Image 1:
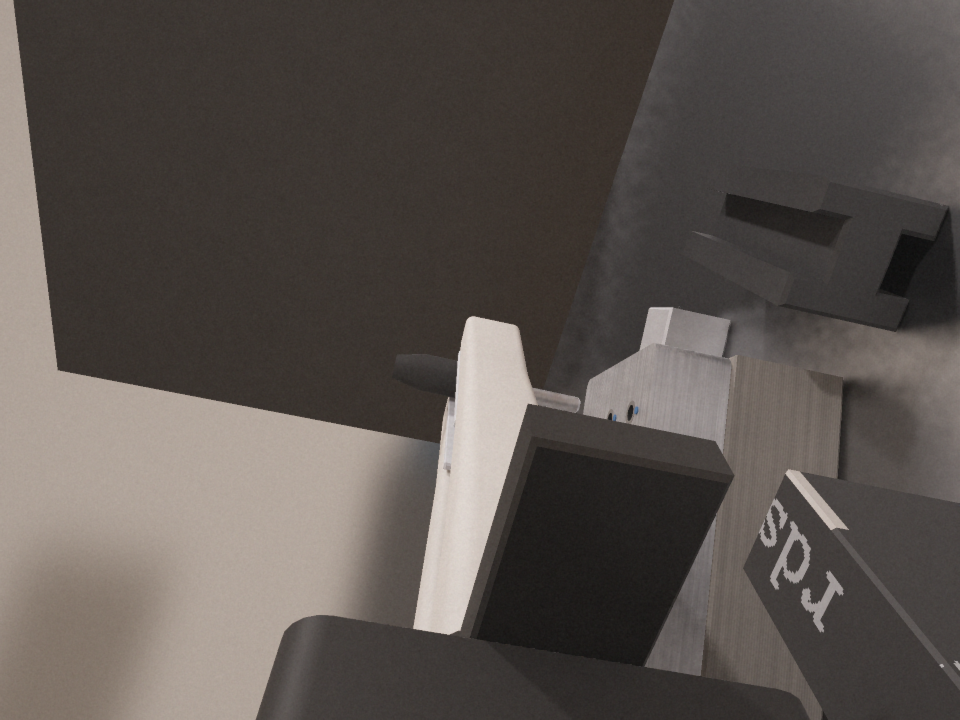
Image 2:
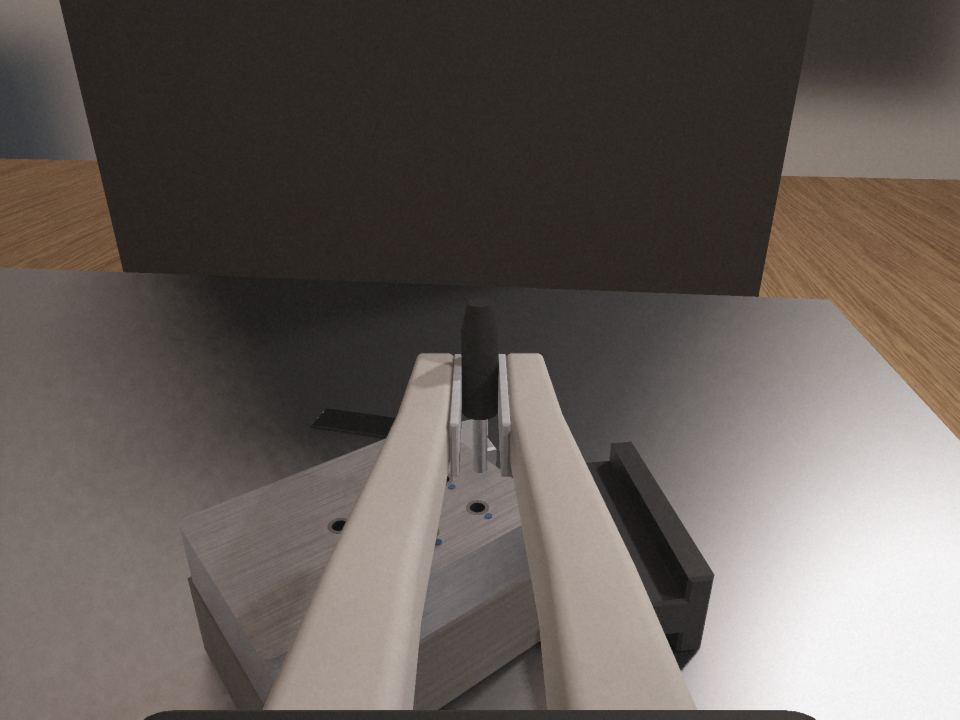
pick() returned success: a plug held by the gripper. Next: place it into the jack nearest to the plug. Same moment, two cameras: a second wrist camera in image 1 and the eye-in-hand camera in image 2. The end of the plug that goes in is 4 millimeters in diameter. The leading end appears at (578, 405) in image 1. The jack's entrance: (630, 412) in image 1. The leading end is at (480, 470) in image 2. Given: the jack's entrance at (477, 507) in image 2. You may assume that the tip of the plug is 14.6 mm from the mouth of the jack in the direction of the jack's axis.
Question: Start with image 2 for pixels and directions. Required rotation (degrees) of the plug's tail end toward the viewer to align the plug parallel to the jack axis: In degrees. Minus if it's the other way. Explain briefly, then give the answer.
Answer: Leading end at (480, 470)
30 mm back along its center line: (479, 368)
If it were straight, that would be at (480, 370)
The difference has a component of 1.5 px away from the viewer
At about 1.83 px/mm, that's 1.5 / 1.83 = 0.8 mm
Its tail end leans asin(0.8 / 30) = 2° that way, so its leading end points toward the viewer
Answer: +2
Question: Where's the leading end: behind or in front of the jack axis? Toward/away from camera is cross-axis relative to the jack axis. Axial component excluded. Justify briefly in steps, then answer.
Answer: Image 2: leading end at (480, 470), jack at (477, 507)
Image 1: leading end at (578, 405), jack at (630, 412)
Let g be the gap along the axis, d the offset away from image 2's camera, and s the offset to the right in image 2
s ≈ 0.7 mm
In image 2 it looks 9.6 mm out along the axis: 0.79 g + 0.62 d = 9.6
In image 1 it looks 12.9 mm out along the axis: 0.95 g + 0.28 d - 0.14 s = 12.9
Solving: g = 14.6 mm, d = -3.1 mm
Answer: in front
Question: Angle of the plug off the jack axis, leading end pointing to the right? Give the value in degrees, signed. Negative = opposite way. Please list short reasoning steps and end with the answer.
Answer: Leading end at (480, 470)
30 mm back along its center line: (479, 368)
If it were straight, that would be at (480, 370)
The difference has a component of 0.1 px to the left
At about 4.04 px/mm, that's 0.1 / 4.04 = 0.0 mm
Its tail end leans asin(0.0 / 30) = 0° that way
Answer: 0
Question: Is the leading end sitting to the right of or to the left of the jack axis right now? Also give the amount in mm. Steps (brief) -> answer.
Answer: Leading end at (480, 470), jack at (477, 507)
Gap along the axis ≈ 14.6 mm
Pushed straight in, it lands at (480, 514)
Its miss has a component of 2.6 px to the right
Scale that way ≈ 3.61 px/mm
Offset = 2.6 / 3.61 = 0.7 mm
Answer: 0.7 mm right
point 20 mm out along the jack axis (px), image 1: (556, 397)
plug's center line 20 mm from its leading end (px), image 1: (501, 389)
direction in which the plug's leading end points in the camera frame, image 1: [0.97, 0.21, 0.07]
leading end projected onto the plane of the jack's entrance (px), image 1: (633, 416)
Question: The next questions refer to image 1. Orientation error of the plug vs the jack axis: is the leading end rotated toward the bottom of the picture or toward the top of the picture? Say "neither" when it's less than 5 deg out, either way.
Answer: neither
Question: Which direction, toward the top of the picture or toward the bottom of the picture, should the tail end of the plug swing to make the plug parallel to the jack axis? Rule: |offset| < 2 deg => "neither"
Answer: neither
